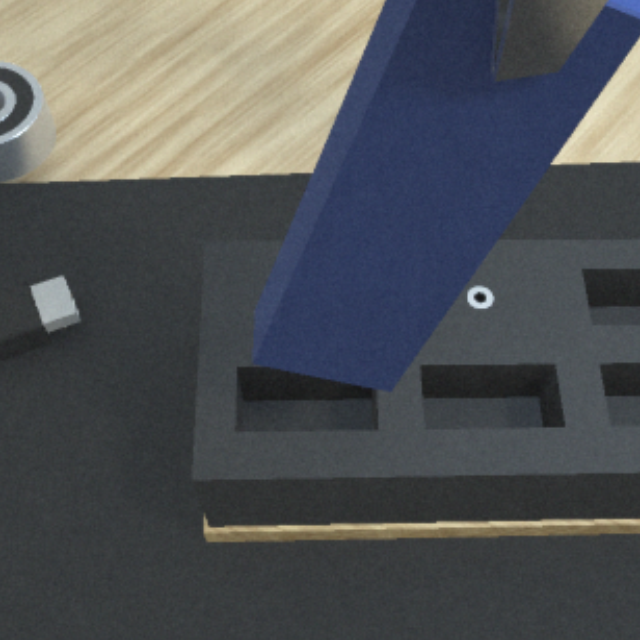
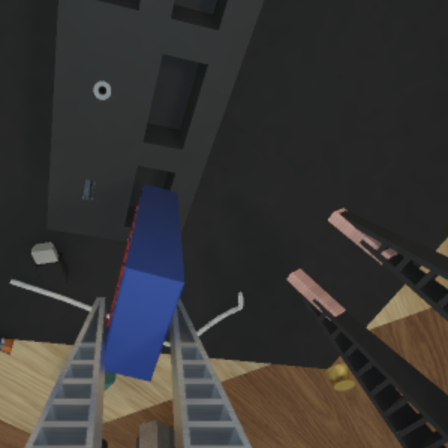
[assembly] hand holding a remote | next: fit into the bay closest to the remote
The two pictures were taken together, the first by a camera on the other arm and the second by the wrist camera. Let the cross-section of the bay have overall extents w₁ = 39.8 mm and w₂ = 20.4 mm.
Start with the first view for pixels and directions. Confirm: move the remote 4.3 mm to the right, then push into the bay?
No. That move goes the wrong way. Swing the remote's back end 19° to the left and 8° nearer to the camera, pivoting on its tip. Turn it 2° anticlockwise, as seen from its back end. Move the remote 4.3 mm to the left. Then push it straight in.
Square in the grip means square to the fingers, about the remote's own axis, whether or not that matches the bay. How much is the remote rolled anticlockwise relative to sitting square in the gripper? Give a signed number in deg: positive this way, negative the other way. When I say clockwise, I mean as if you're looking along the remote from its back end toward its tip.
-14
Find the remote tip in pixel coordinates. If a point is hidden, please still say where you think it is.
(322,352)
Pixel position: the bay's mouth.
(306,398)
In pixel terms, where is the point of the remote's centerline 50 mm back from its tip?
(400,212)
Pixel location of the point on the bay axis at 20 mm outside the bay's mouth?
(305,363)
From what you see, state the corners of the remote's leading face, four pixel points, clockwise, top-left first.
(256,313), (385,342), (387,391), (253,363)
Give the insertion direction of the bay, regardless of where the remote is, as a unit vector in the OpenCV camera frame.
[-0.04, 0.44, 0.90]
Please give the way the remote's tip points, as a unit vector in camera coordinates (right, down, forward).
[-0.35, 0.53, 0.77]
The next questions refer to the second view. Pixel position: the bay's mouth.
(148,201)
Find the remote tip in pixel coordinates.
(151,223)
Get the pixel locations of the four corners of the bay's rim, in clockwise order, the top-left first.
(137,165), (175,172), (157,232), (124,226)
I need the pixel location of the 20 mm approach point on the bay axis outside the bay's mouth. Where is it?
(149,223)
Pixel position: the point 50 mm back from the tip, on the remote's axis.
(146,259)
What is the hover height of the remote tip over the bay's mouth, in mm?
25.6 mm
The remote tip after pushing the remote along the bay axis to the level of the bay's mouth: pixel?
(150,194)
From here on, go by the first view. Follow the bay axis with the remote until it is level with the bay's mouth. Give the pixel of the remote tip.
(322,398)
